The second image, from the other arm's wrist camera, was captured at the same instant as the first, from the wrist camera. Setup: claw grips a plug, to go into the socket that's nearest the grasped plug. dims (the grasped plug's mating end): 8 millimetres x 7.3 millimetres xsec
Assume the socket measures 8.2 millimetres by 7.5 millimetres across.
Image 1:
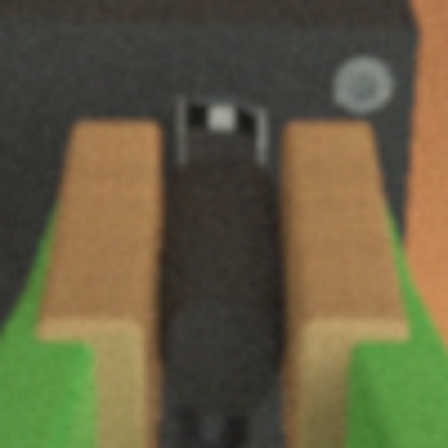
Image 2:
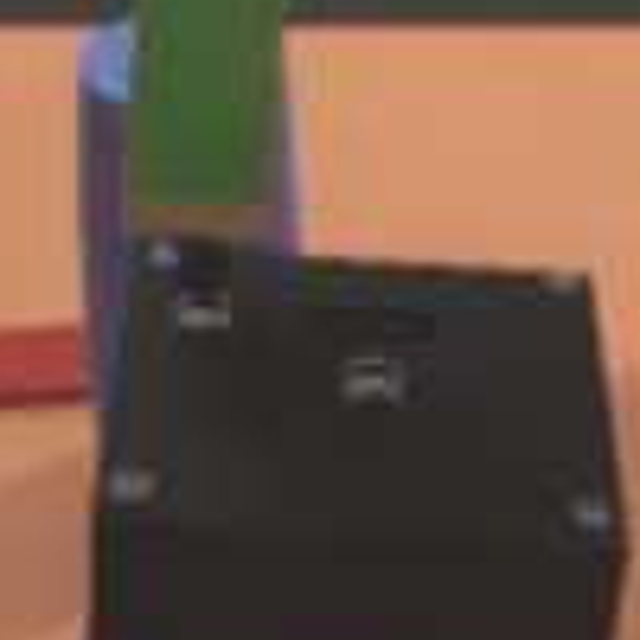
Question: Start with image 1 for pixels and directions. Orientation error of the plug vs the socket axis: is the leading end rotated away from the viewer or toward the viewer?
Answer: away
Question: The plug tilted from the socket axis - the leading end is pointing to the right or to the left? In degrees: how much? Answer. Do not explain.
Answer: 0°
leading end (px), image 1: (221, 166)
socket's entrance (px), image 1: (221, 140)
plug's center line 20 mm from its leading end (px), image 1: (221, 259)
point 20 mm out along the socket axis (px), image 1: (221, 241)
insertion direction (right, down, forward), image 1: [0.00, -0.31, 0.95]
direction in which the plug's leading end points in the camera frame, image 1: [0.00, -0.24, 0.97]
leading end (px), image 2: (203, 282)
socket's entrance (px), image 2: (202, 311)
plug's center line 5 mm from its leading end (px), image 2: (202, 255)
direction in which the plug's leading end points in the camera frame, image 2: [-0.04, 0.90, 0.44]
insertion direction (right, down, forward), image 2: [-0.11, 0.90, 0.43]
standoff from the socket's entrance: 5.6 mm
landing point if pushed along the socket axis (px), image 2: (202, 311)
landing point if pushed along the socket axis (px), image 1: (221, 140)
